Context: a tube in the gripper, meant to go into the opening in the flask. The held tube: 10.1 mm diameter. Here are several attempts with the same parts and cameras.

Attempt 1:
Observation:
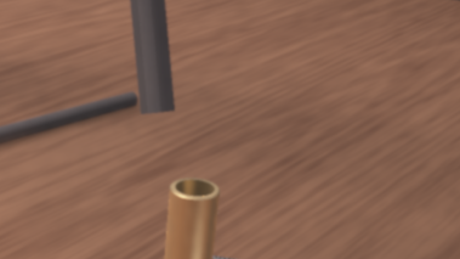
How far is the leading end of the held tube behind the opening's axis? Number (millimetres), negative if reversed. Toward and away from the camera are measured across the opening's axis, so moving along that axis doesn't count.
6.1
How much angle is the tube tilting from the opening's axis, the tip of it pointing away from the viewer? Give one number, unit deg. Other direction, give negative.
-19.0
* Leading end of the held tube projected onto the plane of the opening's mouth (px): (153, 176)
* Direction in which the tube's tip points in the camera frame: [0.10, 0.99, 0.10]

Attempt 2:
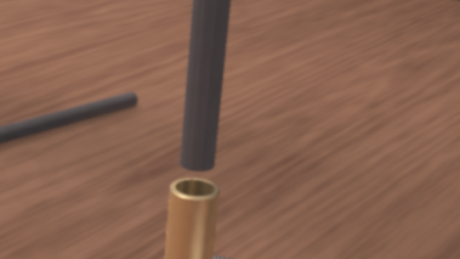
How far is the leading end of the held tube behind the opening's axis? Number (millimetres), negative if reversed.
0.0
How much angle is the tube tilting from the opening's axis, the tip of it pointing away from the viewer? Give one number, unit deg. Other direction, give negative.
0.0
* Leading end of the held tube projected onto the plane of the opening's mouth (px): (194, 187)
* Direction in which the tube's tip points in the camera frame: [-0.01, 0.90, 0.44]

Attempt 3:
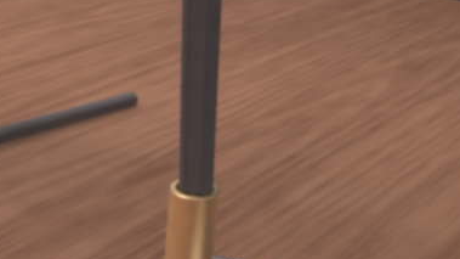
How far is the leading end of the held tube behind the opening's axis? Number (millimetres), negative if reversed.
-0.4
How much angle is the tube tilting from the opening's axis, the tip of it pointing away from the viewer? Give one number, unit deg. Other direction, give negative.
10.2
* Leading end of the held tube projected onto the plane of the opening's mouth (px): (195, 188)
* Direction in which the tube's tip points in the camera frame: [0.07, 0.81, 0.58]

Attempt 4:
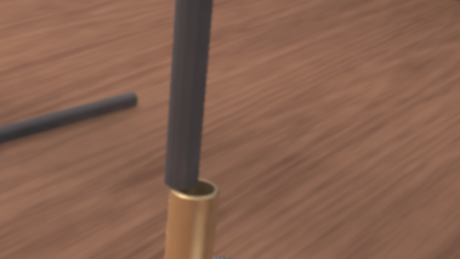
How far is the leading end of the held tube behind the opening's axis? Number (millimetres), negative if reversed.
1.8
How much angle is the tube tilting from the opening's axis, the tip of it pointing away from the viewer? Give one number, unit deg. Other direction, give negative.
1.9
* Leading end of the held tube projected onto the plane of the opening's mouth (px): (180, 184)
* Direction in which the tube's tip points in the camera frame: [0.01, 0.89, 0.46]

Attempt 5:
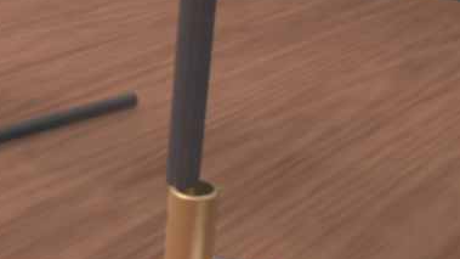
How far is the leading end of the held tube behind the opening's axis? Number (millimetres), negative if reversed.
3.5
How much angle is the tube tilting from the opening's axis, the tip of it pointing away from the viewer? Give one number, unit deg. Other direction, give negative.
0.2
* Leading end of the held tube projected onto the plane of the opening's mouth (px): (182, 181)
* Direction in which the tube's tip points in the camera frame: [-0.01, 0.90, 0.44]

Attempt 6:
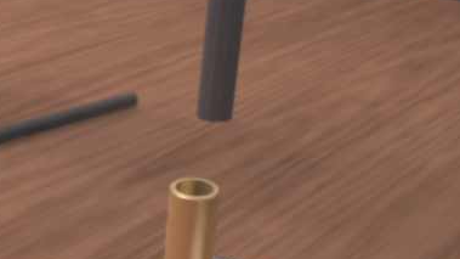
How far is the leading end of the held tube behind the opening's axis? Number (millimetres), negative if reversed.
0.8
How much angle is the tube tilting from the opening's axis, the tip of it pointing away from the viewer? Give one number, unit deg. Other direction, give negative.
-1.4
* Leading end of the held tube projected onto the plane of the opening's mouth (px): (207, 187)
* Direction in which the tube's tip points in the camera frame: [-0.02, 0.91, 0.42]

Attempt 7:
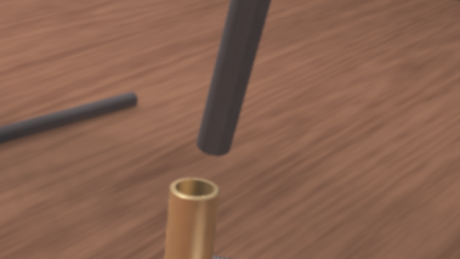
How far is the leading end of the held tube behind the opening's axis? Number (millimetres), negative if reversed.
3.1
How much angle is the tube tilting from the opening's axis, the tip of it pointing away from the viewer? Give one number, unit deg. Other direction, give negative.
13.9
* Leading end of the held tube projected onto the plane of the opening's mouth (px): (209, 184)
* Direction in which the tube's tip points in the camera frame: [-0.08, 0.75, 0.65]

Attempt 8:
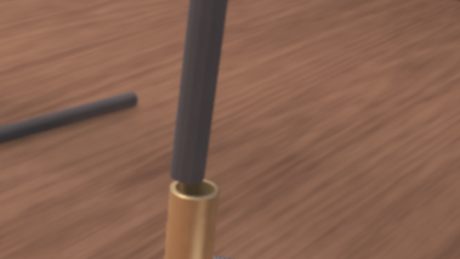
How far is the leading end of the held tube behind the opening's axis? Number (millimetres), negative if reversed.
-1.4
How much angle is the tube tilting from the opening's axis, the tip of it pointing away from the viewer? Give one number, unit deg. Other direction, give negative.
1.4
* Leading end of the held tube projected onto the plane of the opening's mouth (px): (185, 189)
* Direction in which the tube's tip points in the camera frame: [-0.04, 0.89, 0.46]
